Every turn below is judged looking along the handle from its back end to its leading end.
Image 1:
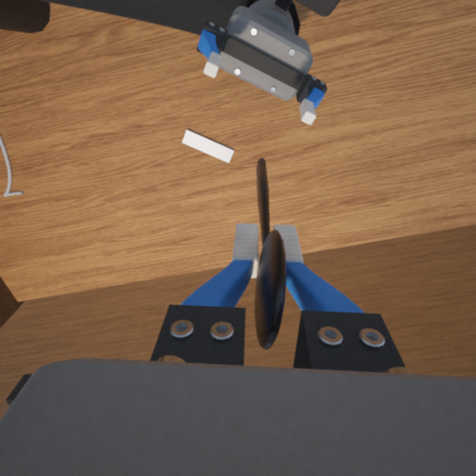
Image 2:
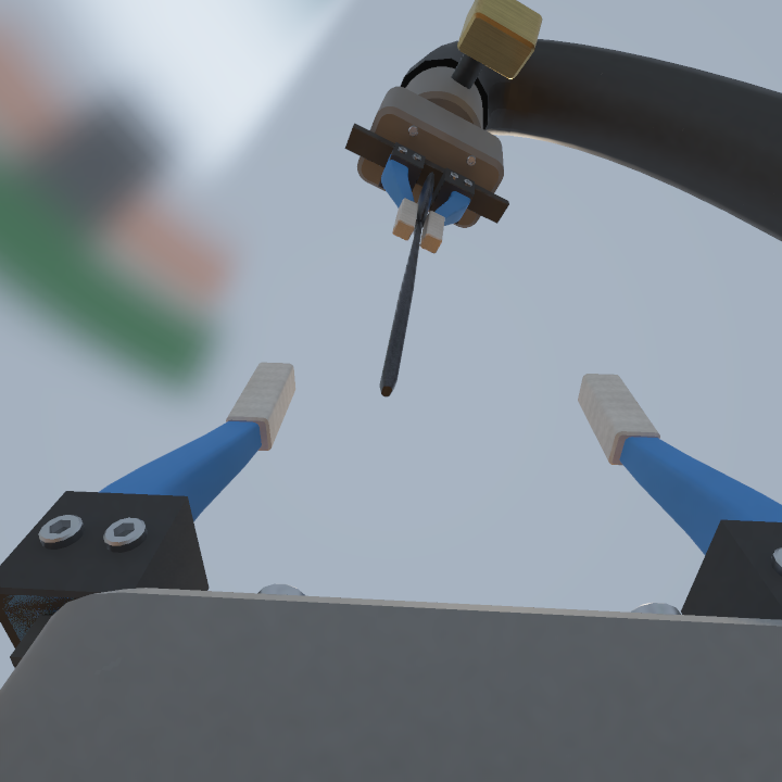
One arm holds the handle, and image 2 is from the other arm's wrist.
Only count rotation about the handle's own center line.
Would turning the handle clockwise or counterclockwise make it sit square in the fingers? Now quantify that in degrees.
counterclockwise, 9.9°

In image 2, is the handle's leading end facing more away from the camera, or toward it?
toward
